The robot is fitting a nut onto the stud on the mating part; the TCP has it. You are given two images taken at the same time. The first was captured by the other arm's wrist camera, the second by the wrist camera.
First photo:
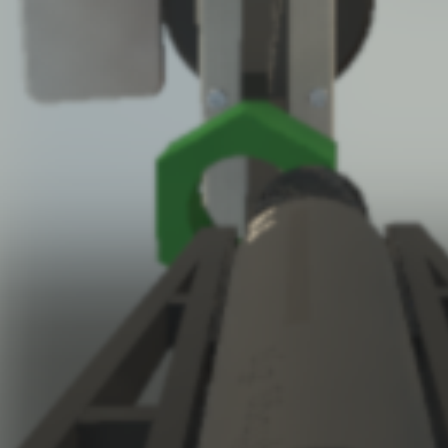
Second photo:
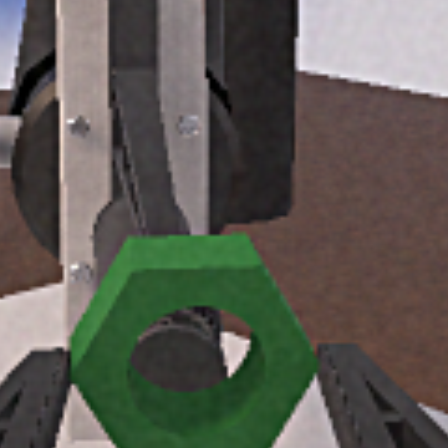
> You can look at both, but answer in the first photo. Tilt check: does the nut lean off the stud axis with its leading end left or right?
Left

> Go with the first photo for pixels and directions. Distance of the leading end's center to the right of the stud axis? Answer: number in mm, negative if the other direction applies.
-9

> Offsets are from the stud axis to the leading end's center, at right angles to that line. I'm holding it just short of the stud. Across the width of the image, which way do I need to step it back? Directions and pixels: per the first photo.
To the right.

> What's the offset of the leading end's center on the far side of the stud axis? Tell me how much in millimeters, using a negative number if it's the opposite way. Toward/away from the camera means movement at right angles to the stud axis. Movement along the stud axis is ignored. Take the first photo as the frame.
2

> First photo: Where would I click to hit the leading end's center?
[244, 212]

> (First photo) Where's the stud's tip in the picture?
[311, 219]

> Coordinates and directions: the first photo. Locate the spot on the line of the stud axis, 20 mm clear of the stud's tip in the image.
[310, 183]

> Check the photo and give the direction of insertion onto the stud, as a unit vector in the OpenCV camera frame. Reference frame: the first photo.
[0.08, 0.11, -0.99]

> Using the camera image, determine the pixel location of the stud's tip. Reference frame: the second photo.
[171, 381]

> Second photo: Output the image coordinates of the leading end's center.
[187, 332]

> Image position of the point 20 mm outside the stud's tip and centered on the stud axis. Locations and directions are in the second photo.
[182, 432]

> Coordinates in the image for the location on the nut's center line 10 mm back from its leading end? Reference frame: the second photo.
[194, 361]

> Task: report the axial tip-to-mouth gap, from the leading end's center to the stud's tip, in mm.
10 mm

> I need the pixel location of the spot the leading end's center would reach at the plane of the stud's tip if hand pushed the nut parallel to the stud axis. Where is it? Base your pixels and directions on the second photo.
[181, 311]

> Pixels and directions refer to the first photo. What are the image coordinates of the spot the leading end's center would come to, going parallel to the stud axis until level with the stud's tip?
[241, 231]

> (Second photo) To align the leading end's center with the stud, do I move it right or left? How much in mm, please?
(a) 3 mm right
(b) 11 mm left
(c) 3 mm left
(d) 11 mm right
c

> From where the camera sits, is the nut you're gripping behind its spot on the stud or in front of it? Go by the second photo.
In front

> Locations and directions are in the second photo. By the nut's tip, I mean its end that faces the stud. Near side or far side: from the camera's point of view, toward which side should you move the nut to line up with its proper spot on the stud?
Far side
